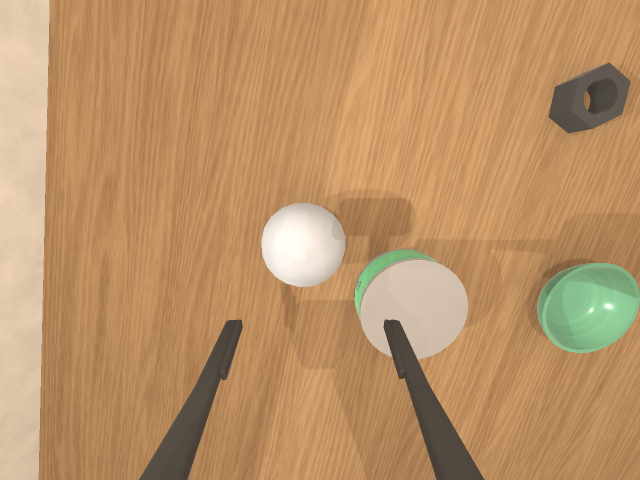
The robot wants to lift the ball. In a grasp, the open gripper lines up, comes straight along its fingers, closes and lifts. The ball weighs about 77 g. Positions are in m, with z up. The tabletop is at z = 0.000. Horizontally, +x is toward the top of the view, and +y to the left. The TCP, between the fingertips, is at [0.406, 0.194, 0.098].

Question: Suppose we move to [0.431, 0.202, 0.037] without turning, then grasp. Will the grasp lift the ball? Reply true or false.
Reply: true

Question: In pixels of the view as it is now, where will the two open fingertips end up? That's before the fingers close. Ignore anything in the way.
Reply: [249, 249] and [353, 250]

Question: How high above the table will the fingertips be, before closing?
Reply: 0.037 m
